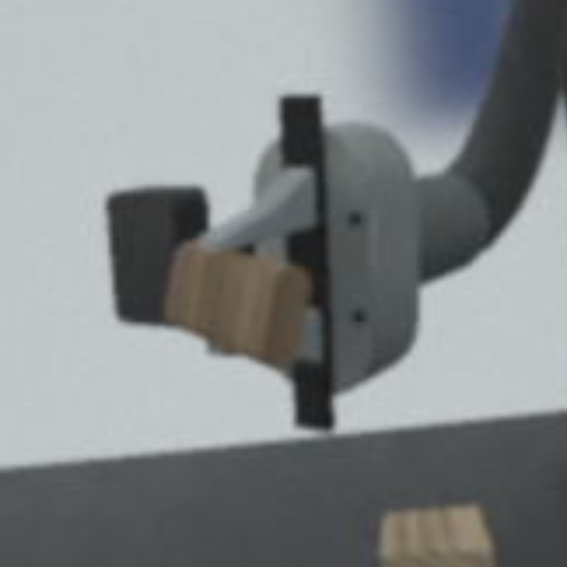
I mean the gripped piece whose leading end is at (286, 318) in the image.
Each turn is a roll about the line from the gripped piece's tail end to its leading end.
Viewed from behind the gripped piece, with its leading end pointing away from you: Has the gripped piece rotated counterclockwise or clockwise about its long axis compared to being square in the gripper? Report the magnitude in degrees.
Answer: counterclockwise, 16.7°
